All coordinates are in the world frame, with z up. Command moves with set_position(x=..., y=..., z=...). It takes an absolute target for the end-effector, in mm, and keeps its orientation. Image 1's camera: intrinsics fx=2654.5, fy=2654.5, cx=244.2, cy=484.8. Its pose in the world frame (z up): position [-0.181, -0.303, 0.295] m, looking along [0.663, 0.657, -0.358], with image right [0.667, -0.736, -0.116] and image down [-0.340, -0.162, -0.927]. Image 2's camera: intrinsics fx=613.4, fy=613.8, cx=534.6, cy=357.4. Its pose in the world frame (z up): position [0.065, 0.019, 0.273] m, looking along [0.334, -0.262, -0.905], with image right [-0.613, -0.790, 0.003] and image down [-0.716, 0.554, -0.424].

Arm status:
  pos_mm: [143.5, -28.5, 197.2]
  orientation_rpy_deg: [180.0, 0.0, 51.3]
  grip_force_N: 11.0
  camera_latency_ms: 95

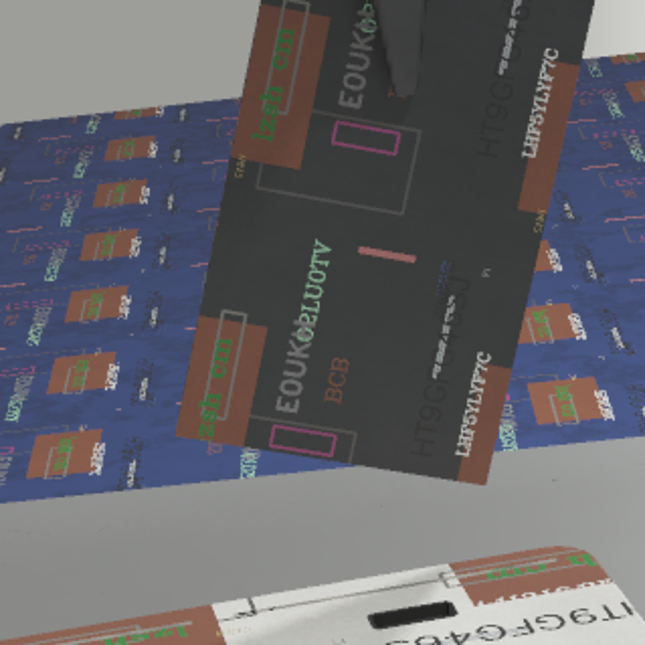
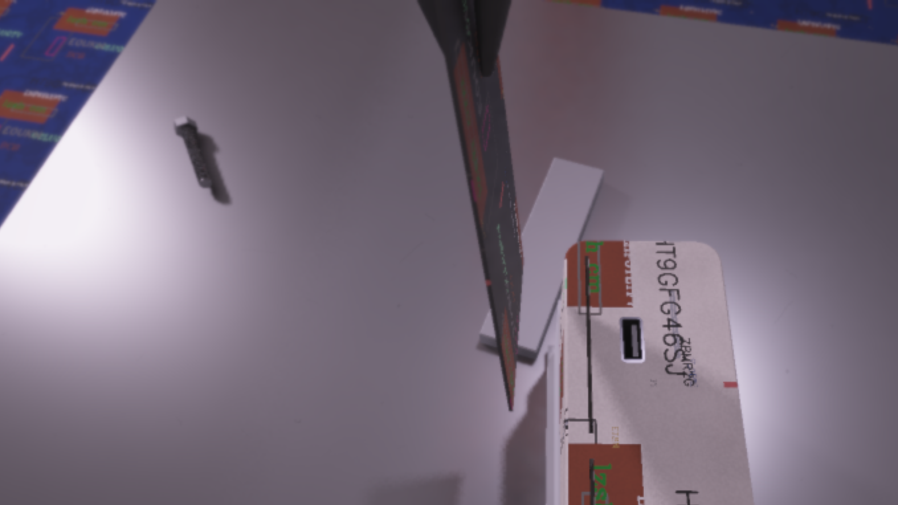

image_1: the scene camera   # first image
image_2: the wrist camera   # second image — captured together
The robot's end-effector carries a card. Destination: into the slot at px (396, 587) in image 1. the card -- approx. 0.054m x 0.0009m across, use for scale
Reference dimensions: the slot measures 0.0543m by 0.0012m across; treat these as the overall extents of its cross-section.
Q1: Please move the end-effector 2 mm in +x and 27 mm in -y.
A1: set_position(x=145.5, y=-55.5, z=197.2)
